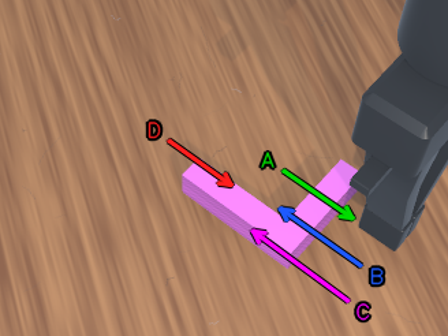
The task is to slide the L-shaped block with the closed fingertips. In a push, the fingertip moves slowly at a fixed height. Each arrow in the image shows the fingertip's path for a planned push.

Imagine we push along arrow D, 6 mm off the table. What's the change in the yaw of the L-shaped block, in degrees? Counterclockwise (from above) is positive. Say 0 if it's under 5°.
0

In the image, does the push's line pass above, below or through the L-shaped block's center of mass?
Through it

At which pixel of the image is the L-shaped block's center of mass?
(274, 209)

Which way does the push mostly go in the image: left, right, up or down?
right

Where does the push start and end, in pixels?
From (169, 141) to (231, 184)
